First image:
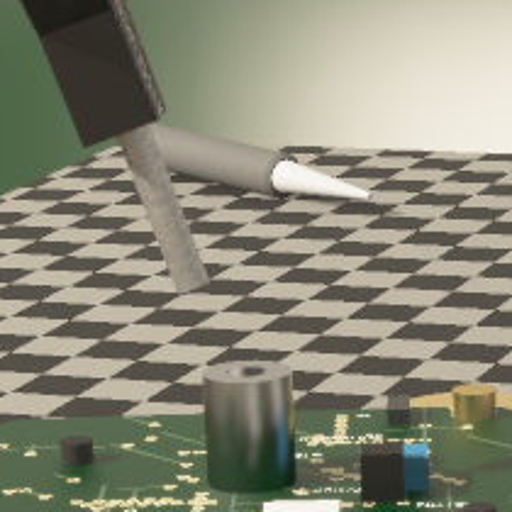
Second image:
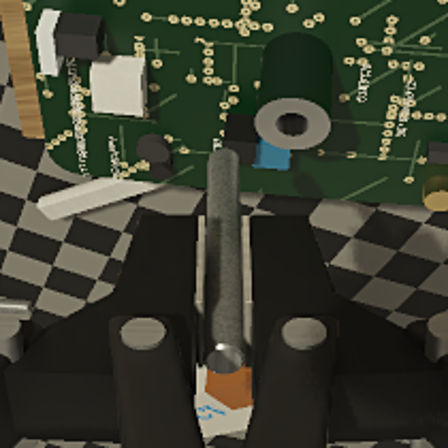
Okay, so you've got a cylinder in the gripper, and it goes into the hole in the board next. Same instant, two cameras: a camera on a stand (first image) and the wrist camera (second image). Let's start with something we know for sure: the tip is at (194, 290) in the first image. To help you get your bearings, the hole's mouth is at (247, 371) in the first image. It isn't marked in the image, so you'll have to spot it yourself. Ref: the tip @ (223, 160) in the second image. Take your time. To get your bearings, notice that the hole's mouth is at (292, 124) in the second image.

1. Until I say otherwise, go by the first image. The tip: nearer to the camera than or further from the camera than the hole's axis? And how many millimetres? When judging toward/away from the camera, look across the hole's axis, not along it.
9.7 mm nearer
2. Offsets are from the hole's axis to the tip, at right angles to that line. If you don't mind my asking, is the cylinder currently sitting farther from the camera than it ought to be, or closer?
closer
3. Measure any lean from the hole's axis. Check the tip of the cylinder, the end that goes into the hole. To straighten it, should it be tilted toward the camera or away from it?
Away from it
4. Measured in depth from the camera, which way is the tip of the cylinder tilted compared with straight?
Toward the camera
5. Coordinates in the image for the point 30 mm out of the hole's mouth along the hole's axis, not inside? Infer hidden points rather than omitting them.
(237, 161)
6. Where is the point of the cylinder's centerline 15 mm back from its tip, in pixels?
(154, 187)
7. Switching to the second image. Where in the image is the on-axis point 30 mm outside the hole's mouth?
(280, 274)
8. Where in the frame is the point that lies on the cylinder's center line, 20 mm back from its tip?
(223, 236)
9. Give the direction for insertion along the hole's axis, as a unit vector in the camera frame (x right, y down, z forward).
[0.11, -0.64, 0.76]
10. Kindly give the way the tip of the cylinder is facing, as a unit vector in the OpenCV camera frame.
[0.00, -0.36, 0.93]
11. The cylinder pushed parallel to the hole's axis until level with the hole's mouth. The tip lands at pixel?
(233, 93)
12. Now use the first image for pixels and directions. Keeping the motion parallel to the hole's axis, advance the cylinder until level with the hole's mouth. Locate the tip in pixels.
(199, 391)
